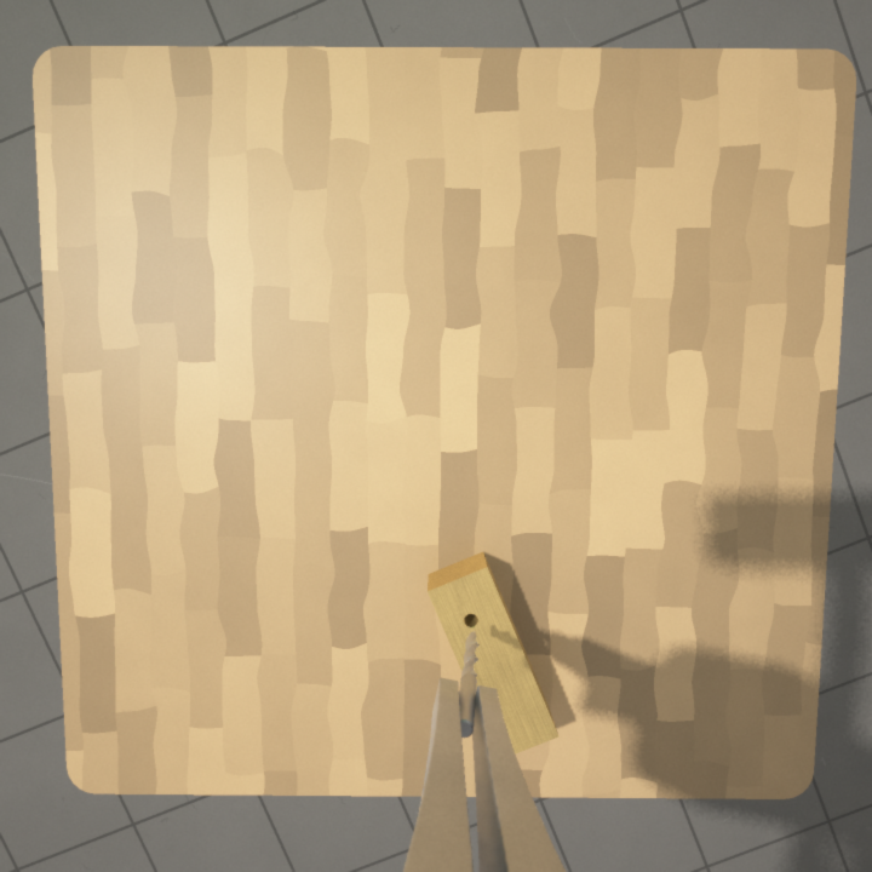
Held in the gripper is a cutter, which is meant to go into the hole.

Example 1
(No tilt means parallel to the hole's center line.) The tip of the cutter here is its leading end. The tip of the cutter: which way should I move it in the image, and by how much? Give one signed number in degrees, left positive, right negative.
5°
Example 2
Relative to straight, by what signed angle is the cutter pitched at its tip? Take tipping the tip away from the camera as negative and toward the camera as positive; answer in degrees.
-3°
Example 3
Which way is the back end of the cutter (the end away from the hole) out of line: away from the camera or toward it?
Toward it
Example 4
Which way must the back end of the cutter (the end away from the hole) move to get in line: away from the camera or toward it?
Away from the camera
